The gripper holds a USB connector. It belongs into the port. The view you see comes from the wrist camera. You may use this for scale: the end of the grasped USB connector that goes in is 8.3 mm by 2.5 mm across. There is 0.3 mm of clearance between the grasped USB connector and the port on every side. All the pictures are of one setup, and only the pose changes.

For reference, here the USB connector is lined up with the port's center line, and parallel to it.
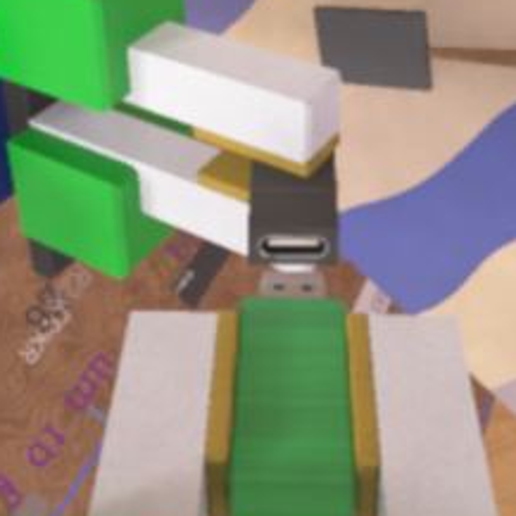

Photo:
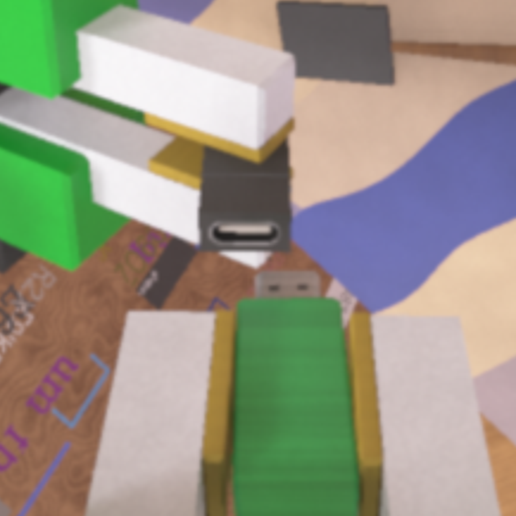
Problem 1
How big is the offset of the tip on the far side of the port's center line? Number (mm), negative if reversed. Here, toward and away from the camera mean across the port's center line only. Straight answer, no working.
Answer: 4

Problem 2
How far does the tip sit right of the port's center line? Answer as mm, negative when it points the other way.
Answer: 6

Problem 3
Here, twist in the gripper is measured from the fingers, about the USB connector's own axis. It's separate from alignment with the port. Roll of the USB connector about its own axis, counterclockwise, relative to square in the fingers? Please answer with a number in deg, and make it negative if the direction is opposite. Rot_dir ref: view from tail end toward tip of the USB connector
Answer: 0

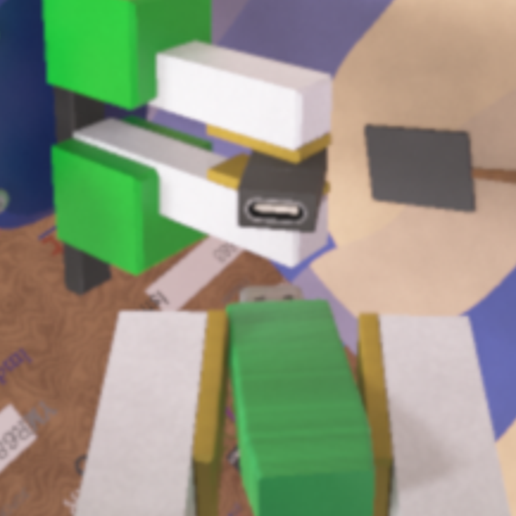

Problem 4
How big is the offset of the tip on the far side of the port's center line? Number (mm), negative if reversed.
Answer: -1

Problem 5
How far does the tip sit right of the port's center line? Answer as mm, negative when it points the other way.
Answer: 3

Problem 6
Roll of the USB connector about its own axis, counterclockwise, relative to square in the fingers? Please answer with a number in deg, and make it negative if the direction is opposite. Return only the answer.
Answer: -1

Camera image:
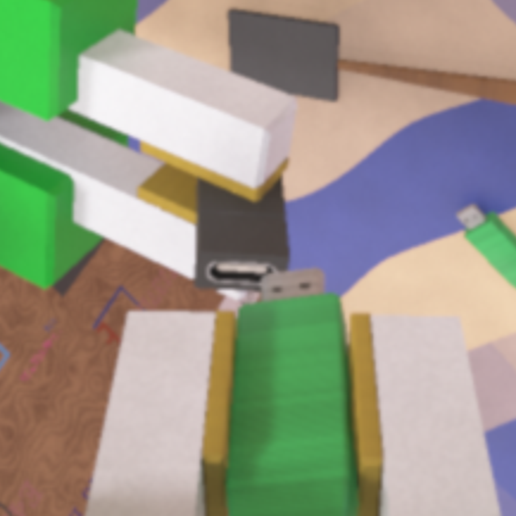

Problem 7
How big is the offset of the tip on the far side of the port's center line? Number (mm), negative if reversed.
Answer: -2

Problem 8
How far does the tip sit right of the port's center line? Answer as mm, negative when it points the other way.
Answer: 7

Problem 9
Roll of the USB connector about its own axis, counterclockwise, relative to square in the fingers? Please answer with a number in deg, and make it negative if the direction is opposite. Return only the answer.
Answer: 11

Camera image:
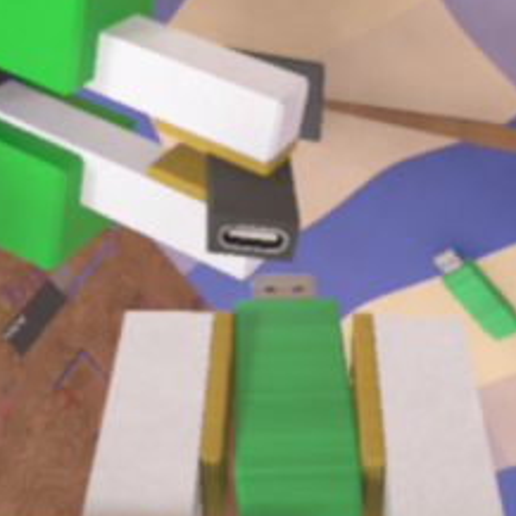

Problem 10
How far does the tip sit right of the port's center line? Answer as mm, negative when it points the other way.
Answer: 3

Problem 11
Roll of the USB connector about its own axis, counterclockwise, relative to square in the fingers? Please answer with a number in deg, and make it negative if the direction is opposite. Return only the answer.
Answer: 0

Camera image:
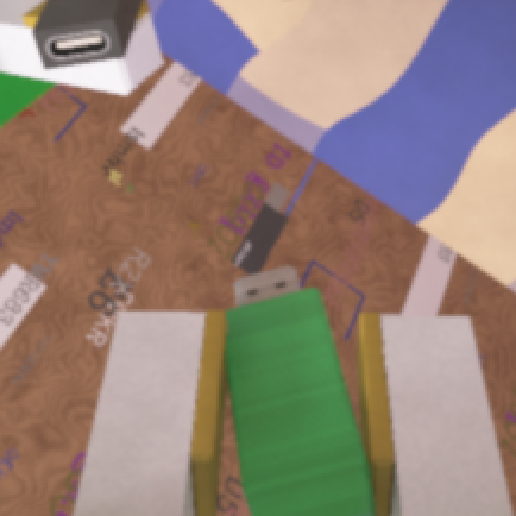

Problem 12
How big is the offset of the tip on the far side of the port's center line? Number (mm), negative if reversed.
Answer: 13

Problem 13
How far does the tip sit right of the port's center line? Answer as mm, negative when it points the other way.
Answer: 32

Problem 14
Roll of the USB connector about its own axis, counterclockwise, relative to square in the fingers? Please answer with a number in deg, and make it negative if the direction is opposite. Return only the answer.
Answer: 11

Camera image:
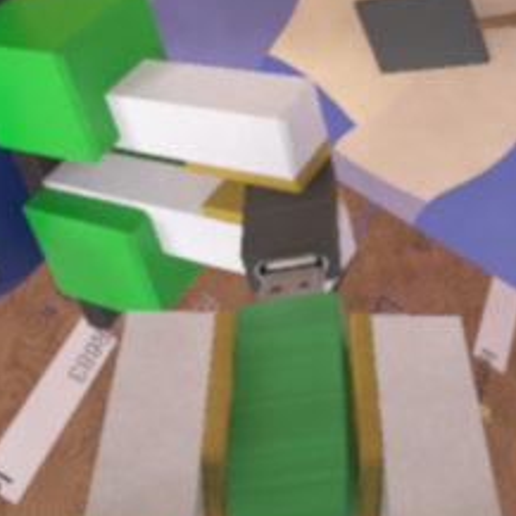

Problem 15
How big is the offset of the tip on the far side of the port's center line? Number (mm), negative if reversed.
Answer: 0

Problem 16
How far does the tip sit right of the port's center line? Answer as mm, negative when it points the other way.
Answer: 0

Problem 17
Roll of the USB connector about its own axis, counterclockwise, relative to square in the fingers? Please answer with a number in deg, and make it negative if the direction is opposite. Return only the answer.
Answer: 13

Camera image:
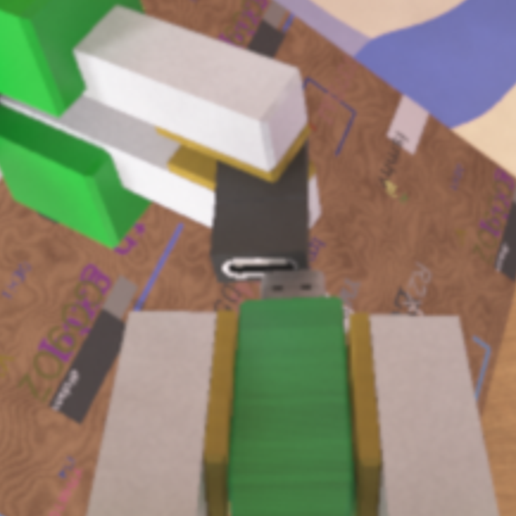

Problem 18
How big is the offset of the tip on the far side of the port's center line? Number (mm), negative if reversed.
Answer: 1

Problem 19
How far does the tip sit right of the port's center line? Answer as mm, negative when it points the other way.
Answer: 4

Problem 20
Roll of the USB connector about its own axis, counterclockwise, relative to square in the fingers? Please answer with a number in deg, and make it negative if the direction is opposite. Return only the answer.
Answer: 5
